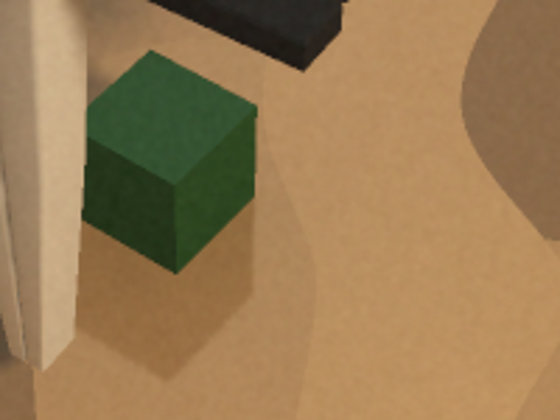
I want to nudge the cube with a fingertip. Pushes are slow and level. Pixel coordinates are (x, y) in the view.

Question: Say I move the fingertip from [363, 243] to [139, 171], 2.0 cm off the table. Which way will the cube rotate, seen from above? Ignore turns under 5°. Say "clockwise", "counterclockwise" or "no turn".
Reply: clockwise
